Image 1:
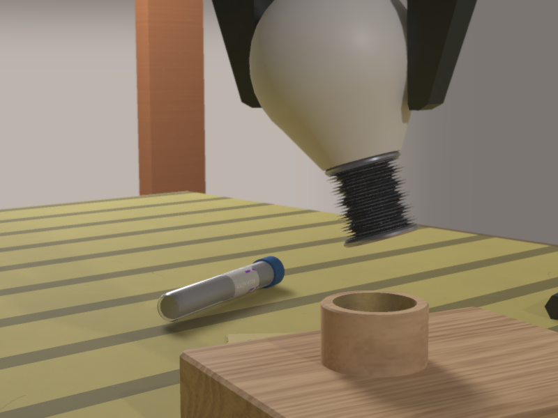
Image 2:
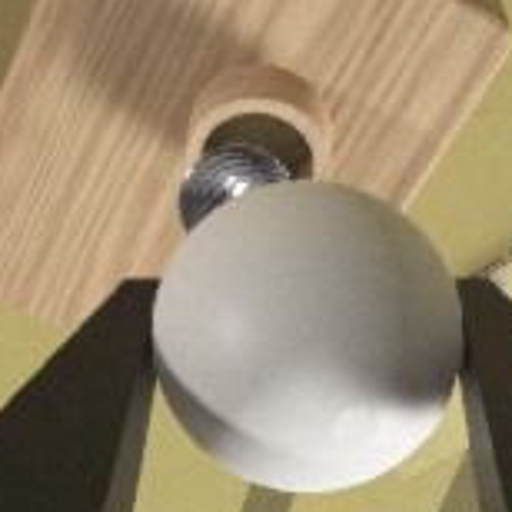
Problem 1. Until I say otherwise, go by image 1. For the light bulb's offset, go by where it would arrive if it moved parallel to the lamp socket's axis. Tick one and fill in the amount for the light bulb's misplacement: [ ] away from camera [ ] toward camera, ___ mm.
Toward camera, 3 mm
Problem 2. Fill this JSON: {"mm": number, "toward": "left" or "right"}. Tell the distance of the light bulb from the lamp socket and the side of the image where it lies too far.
{"mm": 1, "toward": "right"}
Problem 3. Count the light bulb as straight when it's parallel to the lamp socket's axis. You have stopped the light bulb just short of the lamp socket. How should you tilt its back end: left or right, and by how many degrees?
Right, 15°
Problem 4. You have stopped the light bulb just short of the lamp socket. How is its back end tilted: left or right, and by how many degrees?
Left, 15°
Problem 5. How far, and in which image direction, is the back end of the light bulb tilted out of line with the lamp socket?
15° to the left
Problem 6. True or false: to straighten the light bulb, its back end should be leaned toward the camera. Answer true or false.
true
